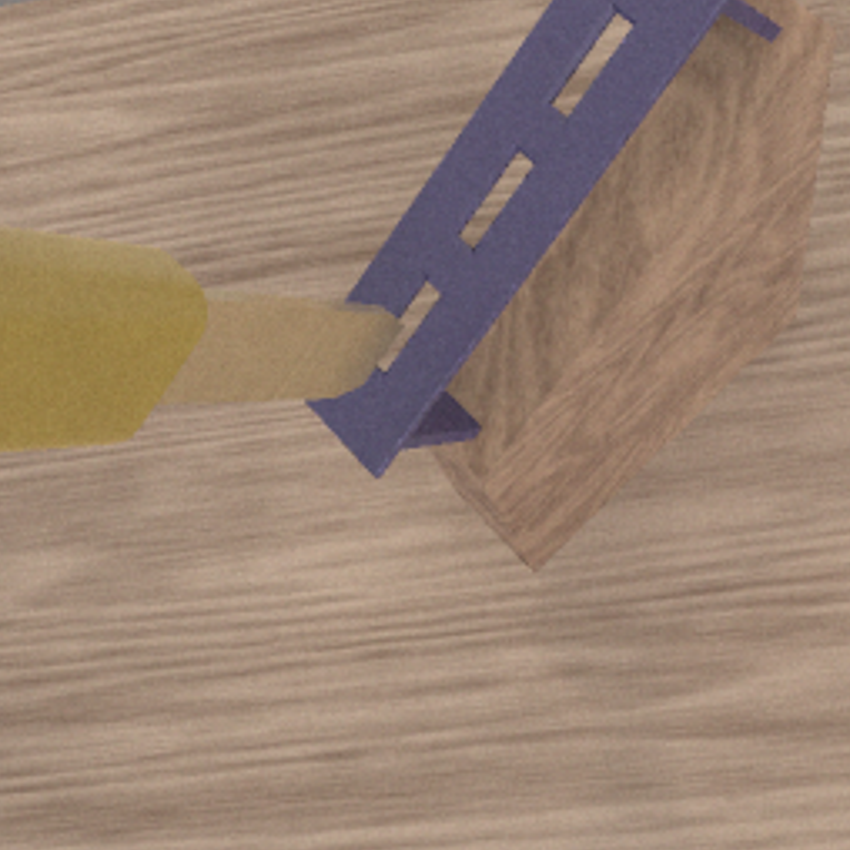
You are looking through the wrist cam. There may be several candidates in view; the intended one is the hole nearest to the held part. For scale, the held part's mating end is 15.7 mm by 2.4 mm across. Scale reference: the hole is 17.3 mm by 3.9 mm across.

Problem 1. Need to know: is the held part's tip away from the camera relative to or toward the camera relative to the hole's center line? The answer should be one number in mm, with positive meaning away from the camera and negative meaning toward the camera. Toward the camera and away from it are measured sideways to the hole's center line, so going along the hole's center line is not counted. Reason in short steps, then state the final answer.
Leading end at [381, 353], hole at [401, 326]
Gap along the axis ≈ 11.4 mm
Pushed straight in, it lands at [420, 351]
Its miss has a component of 18.4 px toward the camera
Scale that way ≈ 5.2 px/mm
Offset = 18.4 / 5.2 = 3.5 mm
Final answer: -3.5
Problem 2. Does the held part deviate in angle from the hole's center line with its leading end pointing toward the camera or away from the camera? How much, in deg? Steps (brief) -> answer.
Leading end at [381, 353]
50 mm back along its center line: [192, 347]
If it were straight, that would be at [158, 360]
The difference has a component of 32.4 px toward the camera
At about 6.2 px/mm, that's 32.4 / 6.2 = 5.2 mm
Its back end leans asin(5.2 / 50) = 6° that way, so its leading end points away from the camera
Final answer: 6 degrees away
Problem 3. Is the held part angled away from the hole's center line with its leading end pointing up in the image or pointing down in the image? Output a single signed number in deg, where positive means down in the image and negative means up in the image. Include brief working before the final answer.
Leading end at [381, 353]
50 mm back along its center line: [192, 347]
If it were straight, that would be at [158, 360]
The difference has a component of 12.4 px up in the image
At about 8.22 px/mm, that's 12.4 / 8.22 = 1.5 mm
Its back end leans asin(1.5 / 50) = 2° that way, so its leading end points down in the image
Final answer: +2
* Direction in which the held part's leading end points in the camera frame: [0.42, 0.10, 0.90]
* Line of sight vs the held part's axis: 27 degrees
